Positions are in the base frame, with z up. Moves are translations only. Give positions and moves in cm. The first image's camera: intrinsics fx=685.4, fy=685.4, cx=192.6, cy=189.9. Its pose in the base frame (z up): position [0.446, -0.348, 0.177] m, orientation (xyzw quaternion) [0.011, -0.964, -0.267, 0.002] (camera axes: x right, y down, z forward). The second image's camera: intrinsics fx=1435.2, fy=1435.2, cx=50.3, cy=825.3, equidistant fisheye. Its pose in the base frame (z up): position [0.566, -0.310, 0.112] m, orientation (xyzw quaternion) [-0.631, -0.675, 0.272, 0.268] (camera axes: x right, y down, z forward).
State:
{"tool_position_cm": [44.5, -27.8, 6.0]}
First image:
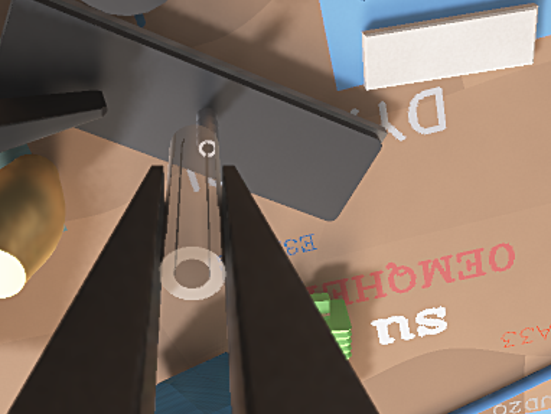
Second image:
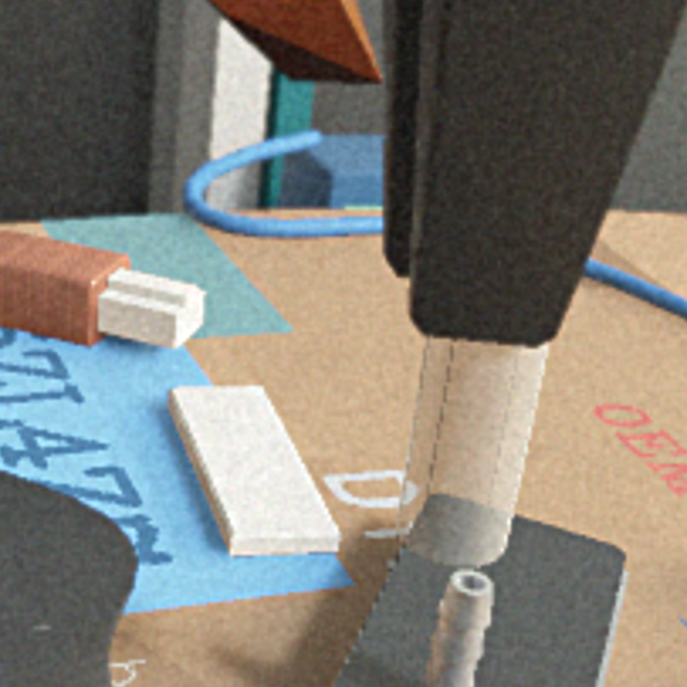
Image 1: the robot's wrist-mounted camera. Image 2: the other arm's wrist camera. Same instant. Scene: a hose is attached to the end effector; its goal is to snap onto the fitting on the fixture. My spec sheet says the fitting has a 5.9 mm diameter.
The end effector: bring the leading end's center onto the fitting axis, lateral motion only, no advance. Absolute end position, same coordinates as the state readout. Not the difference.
[44.2, -27.4, 6.0]
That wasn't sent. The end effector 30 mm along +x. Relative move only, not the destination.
[3.0, 0.0, 0.0]
